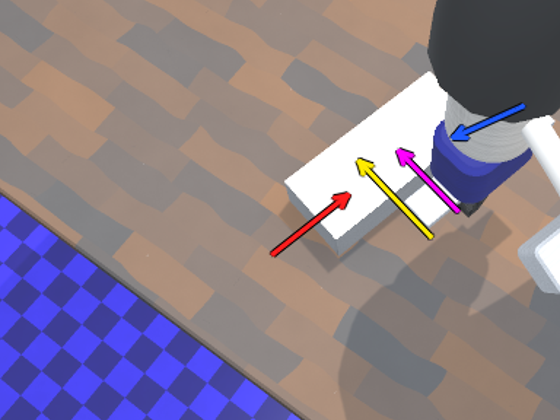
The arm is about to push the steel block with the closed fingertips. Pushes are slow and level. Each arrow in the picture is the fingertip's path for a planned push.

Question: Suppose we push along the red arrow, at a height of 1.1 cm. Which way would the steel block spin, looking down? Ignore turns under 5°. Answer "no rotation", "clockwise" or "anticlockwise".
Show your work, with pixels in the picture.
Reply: The push goes from (273, 253) to (347, 195).
In the picture, it goes mostly right.
The center of mass is at (385, 161).
The push's line passes through the center of mass.
Pushing right, through the center of mass, slides it with almost no turn.
Answer: no rotation
